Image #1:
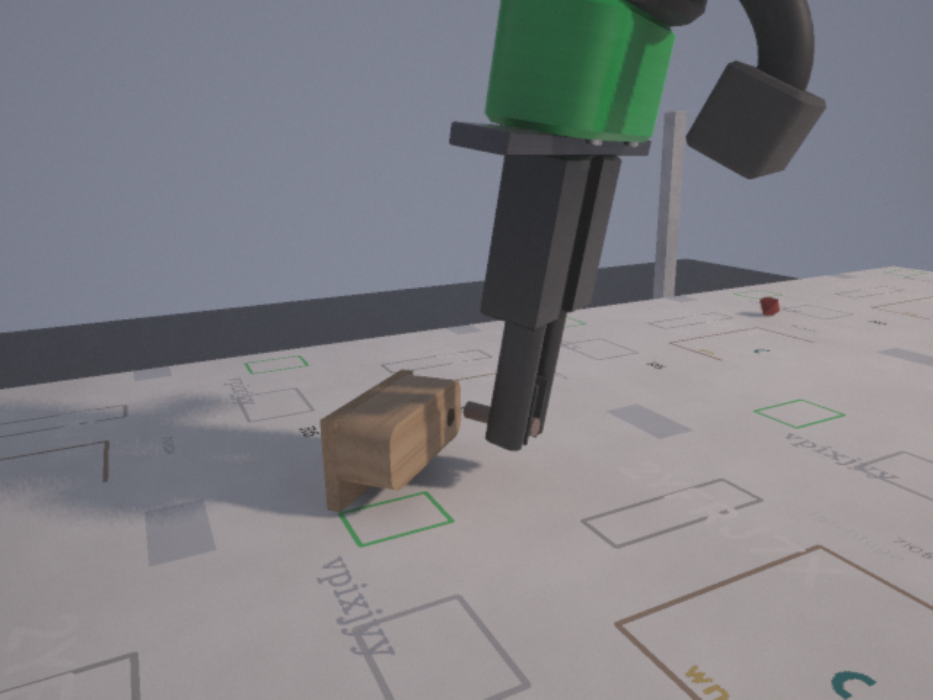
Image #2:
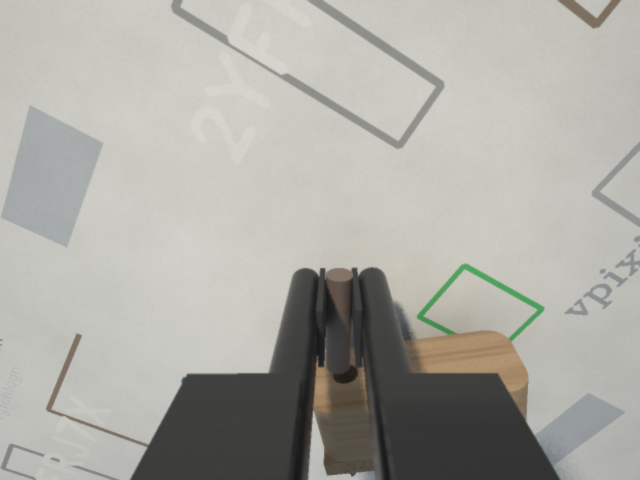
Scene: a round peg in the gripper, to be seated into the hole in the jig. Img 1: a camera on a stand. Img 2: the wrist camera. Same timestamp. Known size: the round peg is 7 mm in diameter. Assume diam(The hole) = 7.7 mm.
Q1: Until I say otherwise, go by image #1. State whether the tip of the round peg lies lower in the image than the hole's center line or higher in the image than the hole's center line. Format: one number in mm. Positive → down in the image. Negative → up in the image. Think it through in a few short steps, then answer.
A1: Leading end at (468, 409), hole at (450, 416)
Gap along the axis ≈ 7.0 mm
Pushed straight in, it lands at (451, 407)
Its miss has a component of 9.5 px up in the image
Scale that way ≈ 2.51 px/mm
Offset = 9.5 / 2.51 = 3.8 mm
Answer: -3.8
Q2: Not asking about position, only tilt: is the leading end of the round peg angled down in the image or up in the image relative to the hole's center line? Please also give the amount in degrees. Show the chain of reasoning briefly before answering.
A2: Leading end at (468, 409)
30 mm back along its center line: (535, 427)
If it were straight, that would be at (541, 419)
The difference has a component of 8.8 px down in the image
At about 2.67 px/mm, that's 8.8 / 2.67 = 3.3 mm
Its rear end leans asin(3.3 / 30) = 6° that way, so its leading end points up in the image
Answer: up, 6°
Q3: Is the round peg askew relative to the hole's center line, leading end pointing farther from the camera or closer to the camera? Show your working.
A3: Leading end at (468, 409)
30 mm back along its center line: (535, 427)
If it were straight, that would be at (541, 419)
The difference has a component of 3.2 px closer to the camera
At about 0.69 px/mm, that's 3.2 / 0.69 = 4.6 mm
Its rear end leans asin(4.6 / 30) = 9° that way, so its leading end points farther from the camera
Answer: farther
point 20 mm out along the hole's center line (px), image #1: (498, 423)
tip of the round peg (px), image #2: (337, 365)
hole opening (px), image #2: (345, 373)
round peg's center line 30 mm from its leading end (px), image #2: (339, 274)
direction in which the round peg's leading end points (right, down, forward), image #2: [0.00, 0.90, 0.44]
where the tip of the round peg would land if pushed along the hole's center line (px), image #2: (341, 382)
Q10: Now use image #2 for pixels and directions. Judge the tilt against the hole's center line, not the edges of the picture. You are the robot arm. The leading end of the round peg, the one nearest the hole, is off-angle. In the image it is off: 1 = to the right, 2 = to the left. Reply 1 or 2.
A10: 2
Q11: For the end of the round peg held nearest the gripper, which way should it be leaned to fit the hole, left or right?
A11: left
